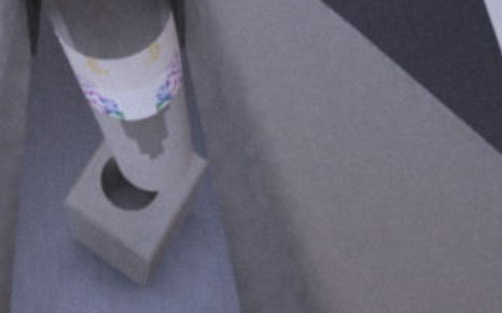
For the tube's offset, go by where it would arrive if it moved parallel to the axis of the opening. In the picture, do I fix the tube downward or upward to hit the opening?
Fix it upward in the picture.

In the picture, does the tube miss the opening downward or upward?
It misses downward in the picture.

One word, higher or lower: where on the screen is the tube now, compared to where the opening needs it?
lower

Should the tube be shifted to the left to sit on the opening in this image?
Yes

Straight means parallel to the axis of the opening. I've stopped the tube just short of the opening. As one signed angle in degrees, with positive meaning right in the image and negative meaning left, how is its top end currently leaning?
-6°

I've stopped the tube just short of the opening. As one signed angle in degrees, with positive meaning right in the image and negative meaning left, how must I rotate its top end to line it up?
6°
